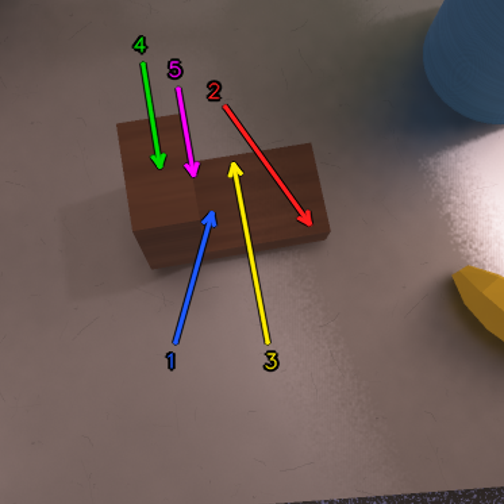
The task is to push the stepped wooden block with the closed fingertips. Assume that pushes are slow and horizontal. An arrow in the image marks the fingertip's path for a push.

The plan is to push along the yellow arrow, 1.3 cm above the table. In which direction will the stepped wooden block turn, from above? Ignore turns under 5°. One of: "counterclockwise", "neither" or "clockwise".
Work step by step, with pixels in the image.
The push goes from [267, 342] to [233, 164].
In the image, it goes mostly up.
The center of mass is at [199, 199]. Projected to the push's height, it's at [199, 208].
The push's line passes right of the center of mass.
Pushing up, right of the center of mass, turns it counterclockwise.
Answer: counterclockwise
